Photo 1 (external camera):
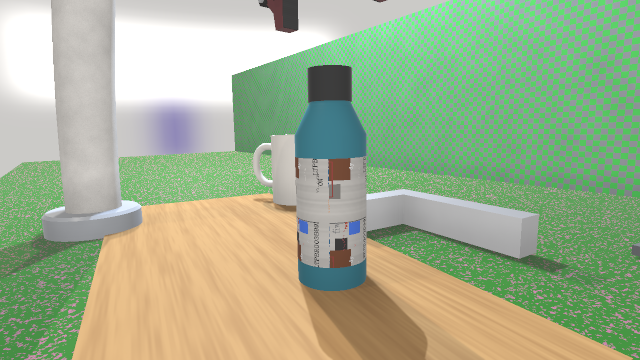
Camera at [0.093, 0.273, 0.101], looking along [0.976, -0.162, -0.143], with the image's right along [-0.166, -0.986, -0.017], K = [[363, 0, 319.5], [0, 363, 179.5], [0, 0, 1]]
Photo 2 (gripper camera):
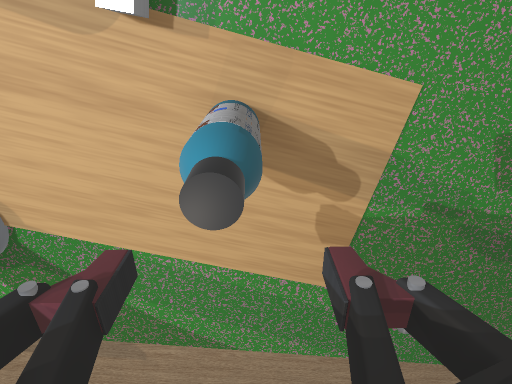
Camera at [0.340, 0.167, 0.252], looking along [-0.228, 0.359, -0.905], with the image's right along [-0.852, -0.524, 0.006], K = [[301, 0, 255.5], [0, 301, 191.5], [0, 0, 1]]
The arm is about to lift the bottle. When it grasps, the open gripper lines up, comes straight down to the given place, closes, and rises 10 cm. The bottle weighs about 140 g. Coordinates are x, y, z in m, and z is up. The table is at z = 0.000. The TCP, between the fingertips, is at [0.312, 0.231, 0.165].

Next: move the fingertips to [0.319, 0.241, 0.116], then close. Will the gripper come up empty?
Yes

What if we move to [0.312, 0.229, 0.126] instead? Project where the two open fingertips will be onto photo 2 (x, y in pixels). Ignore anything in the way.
[165, 207] and [309, 205]

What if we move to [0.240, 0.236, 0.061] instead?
[275, 218] and [368, 216]
